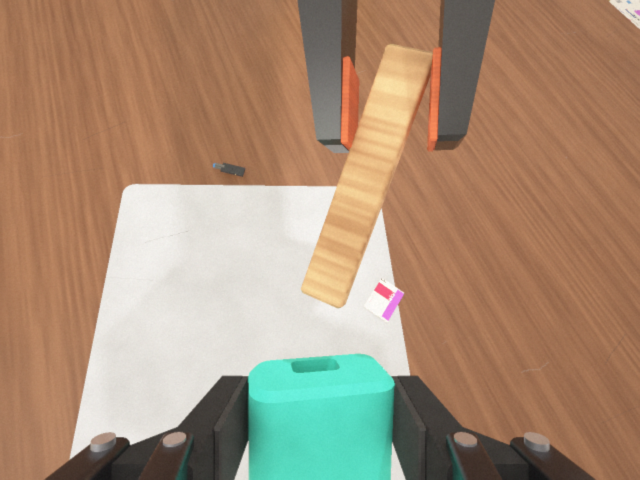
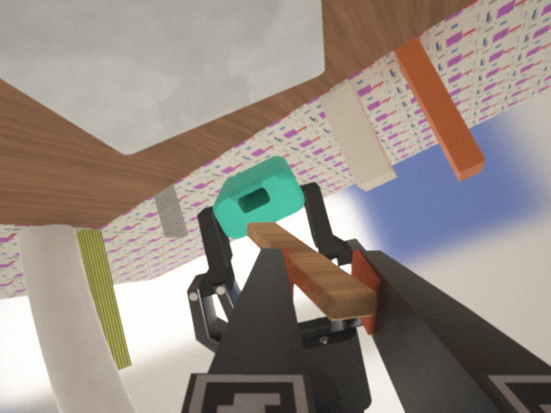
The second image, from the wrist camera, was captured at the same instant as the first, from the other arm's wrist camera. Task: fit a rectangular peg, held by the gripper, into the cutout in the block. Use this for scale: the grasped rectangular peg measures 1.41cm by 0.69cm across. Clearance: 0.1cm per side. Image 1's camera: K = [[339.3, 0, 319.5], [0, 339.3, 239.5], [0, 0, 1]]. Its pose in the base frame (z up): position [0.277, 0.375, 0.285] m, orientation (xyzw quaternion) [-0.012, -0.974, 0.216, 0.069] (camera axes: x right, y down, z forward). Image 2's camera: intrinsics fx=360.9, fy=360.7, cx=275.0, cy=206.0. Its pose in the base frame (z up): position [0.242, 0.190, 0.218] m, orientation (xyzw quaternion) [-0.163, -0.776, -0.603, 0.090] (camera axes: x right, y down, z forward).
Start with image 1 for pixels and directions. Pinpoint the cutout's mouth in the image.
[315, 365]
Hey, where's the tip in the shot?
[322, 299]
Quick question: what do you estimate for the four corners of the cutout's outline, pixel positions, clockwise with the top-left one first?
[289, 361], [334, 358], [341, 369], [293, 373]
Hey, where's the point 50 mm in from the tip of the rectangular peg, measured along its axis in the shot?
[379, 142]
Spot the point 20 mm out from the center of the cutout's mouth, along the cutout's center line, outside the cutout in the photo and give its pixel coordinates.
[316, 307]
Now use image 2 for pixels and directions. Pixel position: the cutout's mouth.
[253, 200]
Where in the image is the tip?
[261, 229]
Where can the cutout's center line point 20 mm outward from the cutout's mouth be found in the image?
[253, 211]
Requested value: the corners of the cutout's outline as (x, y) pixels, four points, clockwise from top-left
[235, 199], [264, 186], [271, 201], [243, 214]
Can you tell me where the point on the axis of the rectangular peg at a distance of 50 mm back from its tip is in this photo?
[310, 269]
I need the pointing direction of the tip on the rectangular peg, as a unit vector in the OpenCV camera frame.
[-0.35, -0.21, 0.91]
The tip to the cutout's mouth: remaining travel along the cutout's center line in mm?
24.9 mm
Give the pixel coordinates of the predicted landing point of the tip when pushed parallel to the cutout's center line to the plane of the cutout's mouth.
[261, 213]
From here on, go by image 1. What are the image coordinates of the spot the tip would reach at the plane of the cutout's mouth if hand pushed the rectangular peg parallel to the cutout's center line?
[320, 376]
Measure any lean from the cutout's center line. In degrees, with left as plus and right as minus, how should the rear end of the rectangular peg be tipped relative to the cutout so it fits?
+18.3°
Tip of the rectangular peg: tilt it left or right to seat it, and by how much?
Right by 18.3°
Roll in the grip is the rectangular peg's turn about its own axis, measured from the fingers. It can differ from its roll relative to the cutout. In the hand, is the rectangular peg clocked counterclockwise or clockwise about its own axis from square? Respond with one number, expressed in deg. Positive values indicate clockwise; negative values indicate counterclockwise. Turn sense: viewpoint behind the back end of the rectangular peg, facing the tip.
2.0
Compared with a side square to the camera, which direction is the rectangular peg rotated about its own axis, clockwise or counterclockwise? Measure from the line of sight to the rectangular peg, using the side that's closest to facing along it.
clockwise
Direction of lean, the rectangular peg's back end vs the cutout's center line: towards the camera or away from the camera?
towards
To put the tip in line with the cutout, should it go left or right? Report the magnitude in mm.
left, 1.9 mm
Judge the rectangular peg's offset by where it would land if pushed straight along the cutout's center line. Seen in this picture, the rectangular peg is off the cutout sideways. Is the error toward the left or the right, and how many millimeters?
Toward the right, 1.9 mm
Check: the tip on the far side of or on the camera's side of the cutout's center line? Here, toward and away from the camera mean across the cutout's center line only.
camera's side
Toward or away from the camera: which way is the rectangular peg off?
Toward the camera
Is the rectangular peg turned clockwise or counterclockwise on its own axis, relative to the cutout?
clockwise
